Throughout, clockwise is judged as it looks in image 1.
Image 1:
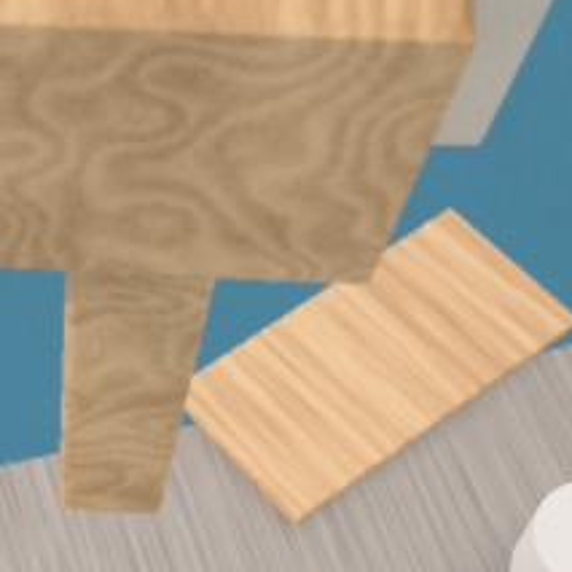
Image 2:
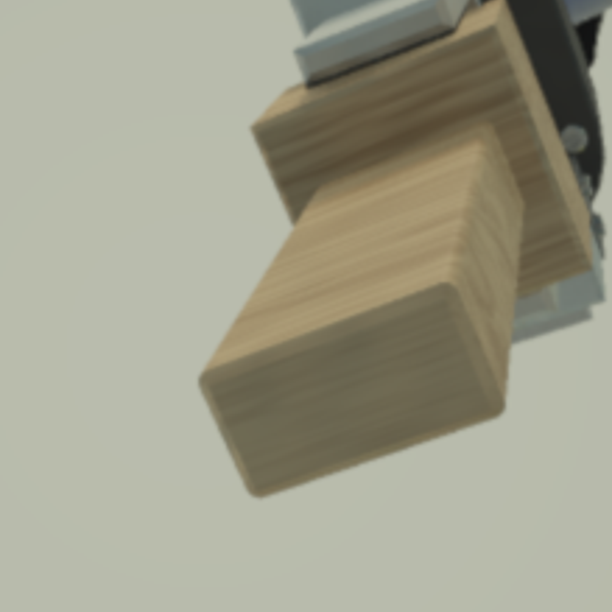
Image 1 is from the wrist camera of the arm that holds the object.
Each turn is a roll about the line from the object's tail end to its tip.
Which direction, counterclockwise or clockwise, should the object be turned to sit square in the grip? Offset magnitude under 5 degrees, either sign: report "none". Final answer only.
none
